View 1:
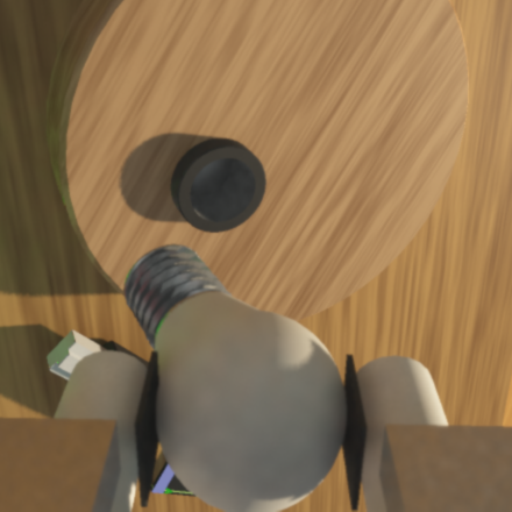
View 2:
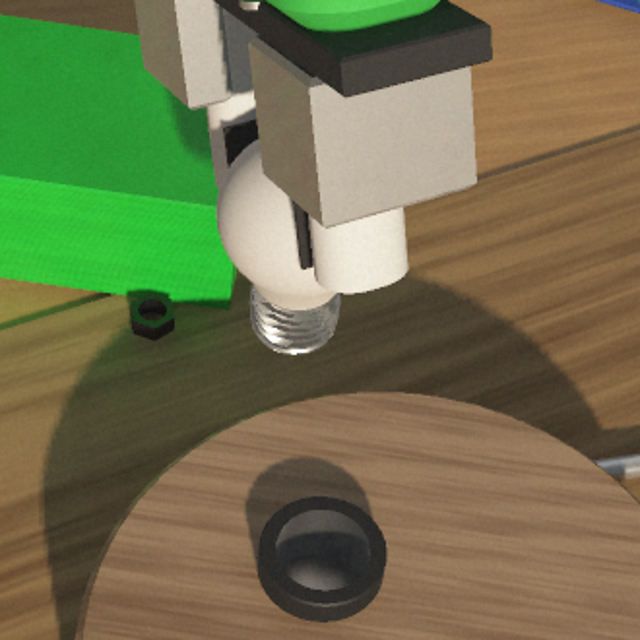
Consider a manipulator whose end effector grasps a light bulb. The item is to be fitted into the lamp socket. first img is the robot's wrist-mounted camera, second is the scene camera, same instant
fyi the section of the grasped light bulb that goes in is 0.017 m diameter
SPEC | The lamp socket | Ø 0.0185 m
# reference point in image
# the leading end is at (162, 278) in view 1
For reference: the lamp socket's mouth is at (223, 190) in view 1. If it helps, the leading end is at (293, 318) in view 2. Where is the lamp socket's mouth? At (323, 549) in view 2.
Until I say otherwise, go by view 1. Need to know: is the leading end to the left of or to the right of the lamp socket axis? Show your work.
Leading end at (162, 278), lamp socket at (223, 190)
Gap along the axis ≈ 38.8 mm
Pushed straight in, it lands at (119, 197)
Its miss has a component of 105.3 px to the left
Scale that way ≈ 3.82 px/mm
Offset = 105.3 / 3.82 = 27.6 mm
=> Left
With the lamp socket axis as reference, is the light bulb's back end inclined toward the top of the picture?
No
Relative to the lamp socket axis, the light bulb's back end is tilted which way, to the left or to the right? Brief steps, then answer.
Leading end at (162, 278)
50 mm back along its center line: (302, 480)
If it were straight, that would be at (267, 473)
The difference has a component of 39.5 px to the right
At about 7.11 px/mm, that's 39.5 / 7.11 = 5.6 mm
Its back end leans asin(5.6 / 50) = 6° that way, so its leading end points to the left
=> Right
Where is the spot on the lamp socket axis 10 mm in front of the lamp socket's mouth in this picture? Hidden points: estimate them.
(237, 206)
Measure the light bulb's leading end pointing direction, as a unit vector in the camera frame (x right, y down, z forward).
[-0.50, -0.43, 0.76]
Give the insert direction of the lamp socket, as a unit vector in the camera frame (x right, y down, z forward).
[-0.40, -0.36, 0.84]
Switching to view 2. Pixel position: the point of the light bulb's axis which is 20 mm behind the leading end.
(298, 261)
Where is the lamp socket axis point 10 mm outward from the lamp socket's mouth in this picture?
(327, 521)
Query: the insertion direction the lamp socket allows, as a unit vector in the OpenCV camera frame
[-0.12, 0.65, 0.75]
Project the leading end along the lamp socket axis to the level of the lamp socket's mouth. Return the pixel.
(279, 437)
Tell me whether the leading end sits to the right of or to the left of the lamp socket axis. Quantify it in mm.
Left, 11.7 mm
